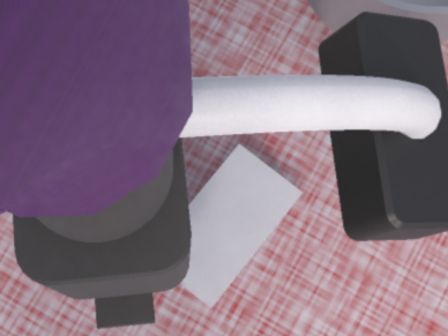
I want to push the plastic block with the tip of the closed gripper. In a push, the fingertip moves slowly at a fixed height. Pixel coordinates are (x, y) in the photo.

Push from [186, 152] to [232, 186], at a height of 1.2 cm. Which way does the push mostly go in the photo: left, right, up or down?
right

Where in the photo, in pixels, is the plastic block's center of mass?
[225, 227]

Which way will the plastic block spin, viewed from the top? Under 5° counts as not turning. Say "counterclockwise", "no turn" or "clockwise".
clockwise
